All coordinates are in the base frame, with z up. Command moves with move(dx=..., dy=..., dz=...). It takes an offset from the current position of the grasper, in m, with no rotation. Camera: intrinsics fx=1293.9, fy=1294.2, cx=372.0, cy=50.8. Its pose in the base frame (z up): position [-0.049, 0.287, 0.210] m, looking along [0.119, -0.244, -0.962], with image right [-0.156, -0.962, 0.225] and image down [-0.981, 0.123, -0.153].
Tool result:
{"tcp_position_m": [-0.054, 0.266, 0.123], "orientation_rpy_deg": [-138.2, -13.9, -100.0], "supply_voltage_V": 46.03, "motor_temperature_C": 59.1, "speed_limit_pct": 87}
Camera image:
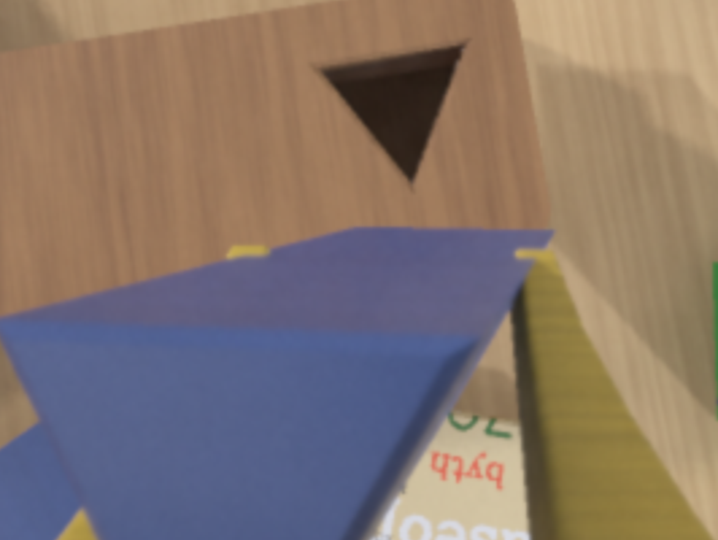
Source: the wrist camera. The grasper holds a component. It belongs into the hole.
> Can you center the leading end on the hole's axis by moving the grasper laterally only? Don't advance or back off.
move(dx=0.022, dy=0.001, dz=0.000)
